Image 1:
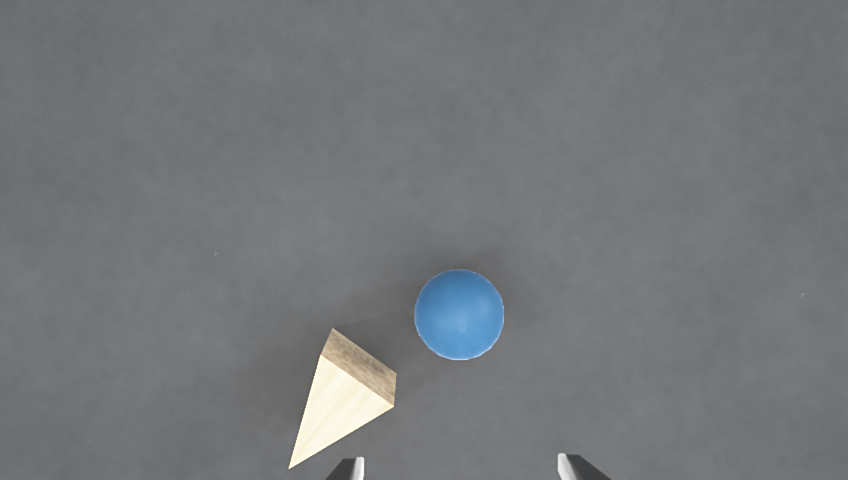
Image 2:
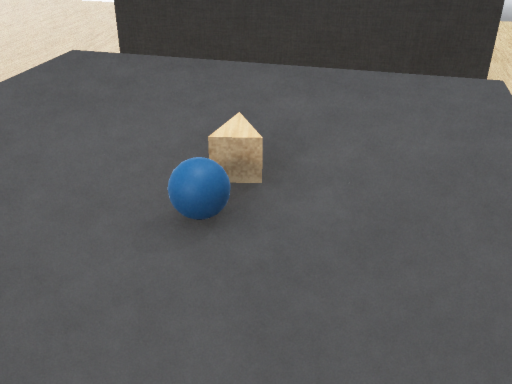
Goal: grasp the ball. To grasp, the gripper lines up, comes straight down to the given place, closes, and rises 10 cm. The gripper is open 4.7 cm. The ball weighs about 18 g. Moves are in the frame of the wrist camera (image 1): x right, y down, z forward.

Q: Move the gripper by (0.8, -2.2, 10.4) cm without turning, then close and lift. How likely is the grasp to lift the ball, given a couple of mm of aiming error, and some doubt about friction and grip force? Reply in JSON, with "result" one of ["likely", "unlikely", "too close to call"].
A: {"result": "too close to call"}
